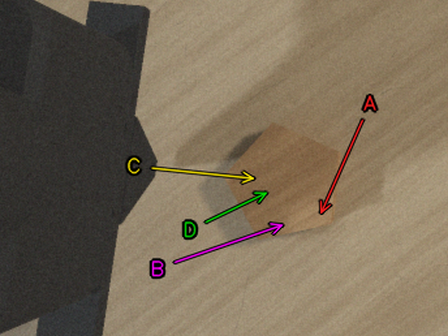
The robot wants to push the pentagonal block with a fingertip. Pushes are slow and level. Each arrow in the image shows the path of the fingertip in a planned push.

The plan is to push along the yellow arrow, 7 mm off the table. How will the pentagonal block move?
It slides along with almost no turn.
